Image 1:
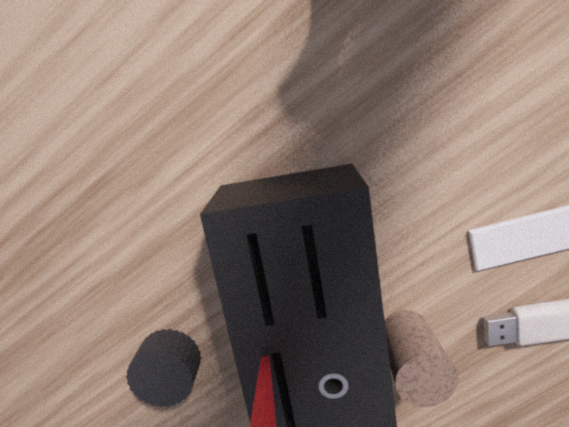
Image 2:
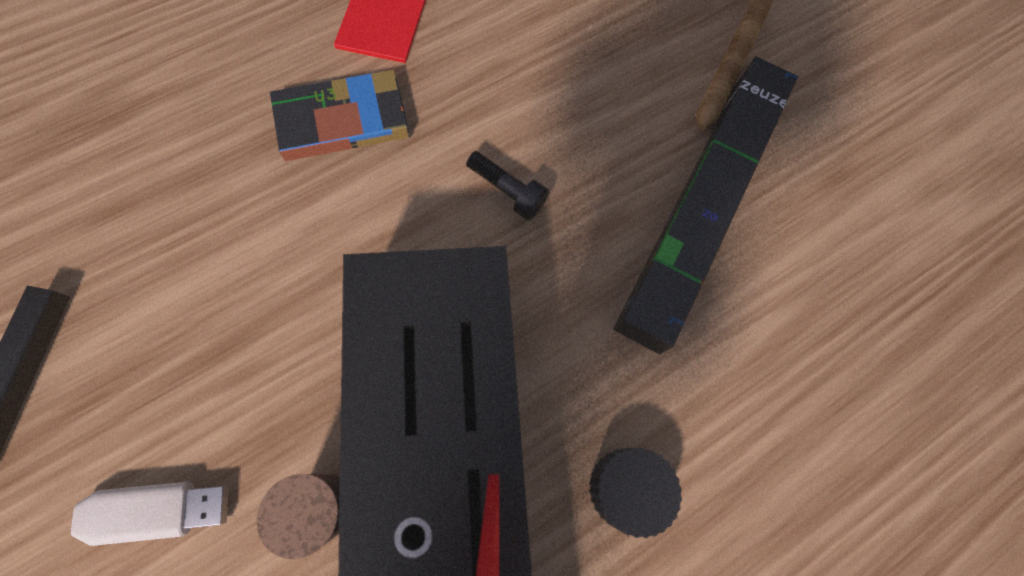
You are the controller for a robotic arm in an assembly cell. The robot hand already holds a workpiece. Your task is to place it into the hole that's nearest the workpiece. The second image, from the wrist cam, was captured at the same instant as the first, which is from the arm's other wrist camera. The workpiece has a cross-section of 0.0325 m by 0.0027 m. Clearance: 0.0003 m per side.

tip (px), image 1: (269, 403)
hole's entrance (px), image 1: (284, 392)
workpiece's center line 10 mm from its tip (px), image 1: (268, 417)
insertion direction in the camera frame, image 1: [0.02, -0.29, 0.96]
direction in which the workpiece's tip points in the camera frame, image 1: [0.00, 0.00, 1.00]
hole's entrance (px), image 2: (476, 531)
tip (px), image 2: (493, 533)
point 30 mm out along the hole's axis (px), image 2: (475, 550)
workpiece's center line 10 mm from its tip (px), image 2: (492, 552)
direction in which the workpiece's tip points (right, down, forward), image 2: [0.00, 0.00, 1.00]
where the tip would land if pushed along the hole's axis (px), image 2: (493, 531)
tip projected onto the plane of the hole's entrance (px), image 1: (270, 393)
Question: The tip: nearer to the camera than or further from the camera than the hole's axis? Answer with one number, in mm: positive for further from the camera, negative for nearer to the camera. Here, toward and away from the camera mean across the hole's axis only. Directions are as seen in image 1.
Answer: 0.7
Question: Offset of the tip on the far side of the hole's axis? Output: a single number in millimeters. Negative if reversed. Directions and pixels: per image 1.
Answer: 0.7
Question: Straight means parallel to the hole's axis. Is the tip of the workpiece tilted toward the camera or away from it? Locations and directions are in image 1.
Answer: away
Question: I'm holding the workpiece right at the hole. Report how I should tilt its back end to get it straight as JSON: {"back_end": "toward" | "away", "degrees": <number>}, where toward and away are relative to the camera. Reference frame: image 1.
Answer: {"back_end": "away", "degrees": 17}
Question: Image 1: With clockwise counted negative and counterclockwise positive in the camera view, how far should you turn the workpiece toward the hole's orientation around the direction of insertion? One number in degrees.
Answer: +4°
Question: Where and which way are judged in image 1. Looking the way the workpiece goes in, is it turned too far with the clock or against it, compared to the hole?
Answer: With it
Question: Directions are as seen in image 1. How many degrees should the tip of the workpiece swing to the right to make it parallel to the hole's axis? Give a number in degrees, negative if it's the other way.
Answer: 0
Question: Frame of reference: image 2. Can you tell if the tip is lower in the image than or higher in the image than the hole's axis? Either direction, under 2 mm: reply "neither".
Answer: neither
